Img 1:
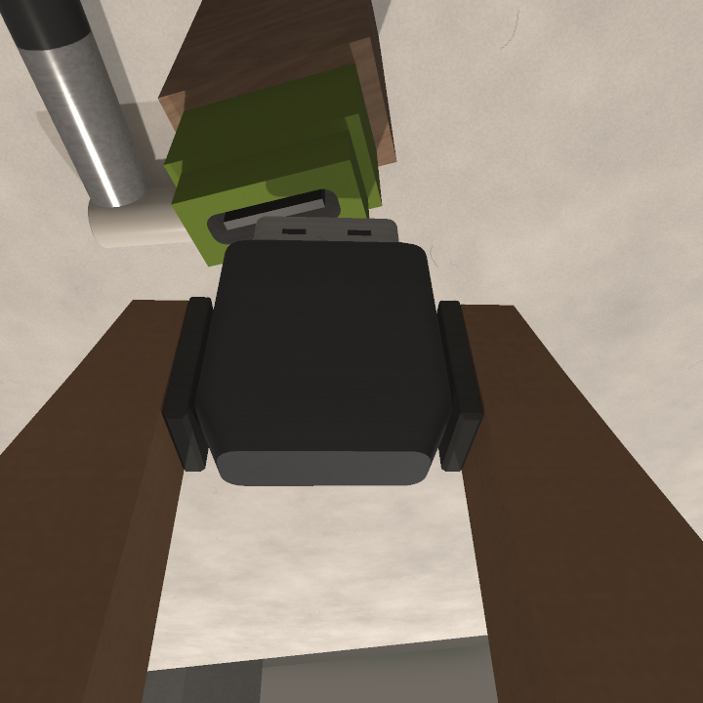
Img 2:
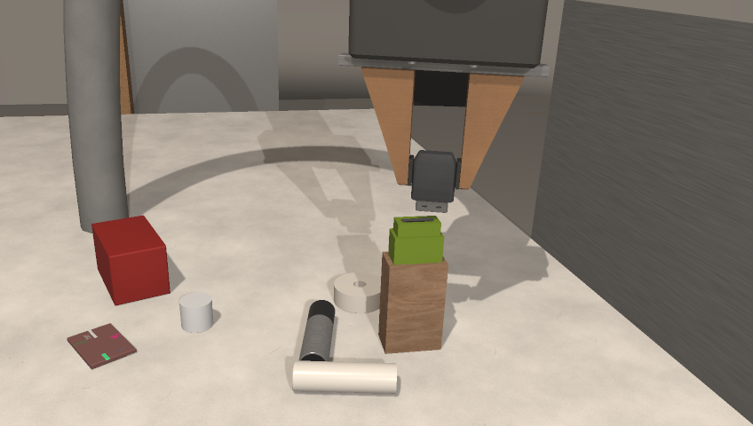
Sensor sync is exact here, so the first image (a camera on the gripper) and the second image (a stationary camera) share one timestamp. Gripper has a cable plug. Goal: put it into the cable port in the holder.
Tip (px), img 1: [326, 231]
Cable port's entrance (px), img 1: [273, 217]
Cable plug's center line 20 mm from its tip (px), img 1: [325, 334]
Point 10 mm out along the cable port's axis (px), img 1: [268, 260]
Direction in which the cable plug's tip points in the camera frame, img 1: [-0.02, -0.76, 0.65]
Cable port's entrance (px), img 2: [417, 220]
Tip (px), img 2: [431, 210]
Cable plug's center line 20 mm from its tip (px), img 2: [433, 180]
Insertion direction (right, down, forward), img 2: [-0.04, 0.93, 0.37]
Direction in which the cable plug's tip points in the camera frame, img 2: [-0.04, 0.93, 0.37]
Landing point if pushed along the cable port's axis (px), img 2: [430, 219]
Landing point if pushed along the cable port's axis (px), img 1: [327, 205]

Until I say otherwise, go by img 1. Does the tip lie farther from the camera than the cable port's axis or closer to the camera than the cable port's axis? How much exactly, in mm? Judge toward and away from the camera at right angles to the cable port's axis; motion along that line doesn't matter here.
3.0 mm closer

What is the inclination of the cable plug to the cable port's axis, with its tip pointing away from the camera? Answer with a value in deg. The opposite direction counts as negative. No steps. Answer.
0

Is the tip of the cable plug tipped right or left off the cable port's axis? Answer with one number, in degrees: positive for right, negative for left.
0

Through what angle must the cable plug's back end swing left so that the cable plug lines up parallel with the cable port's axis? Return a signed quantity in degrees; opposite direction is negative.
0

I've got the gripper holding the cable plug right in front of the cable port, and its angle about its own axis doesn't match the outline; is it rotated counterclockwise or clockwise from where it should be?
It's rotated 17° clockwise from where it should be.

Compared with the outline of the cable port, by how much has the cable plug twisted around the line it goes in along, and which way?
Clockwise, 17°.
